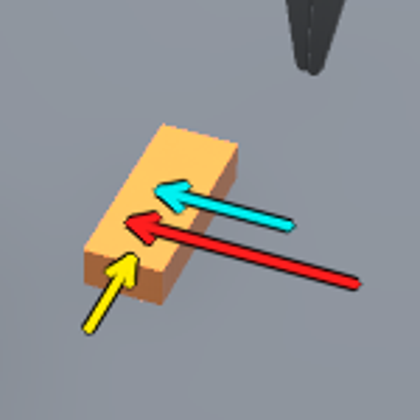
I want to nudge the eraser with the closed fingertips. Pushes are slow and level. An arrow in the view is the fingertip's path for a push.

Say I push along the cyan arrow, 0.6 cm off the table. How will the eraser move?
It slides, and turns counterclockwise by about 35° (seen from above).
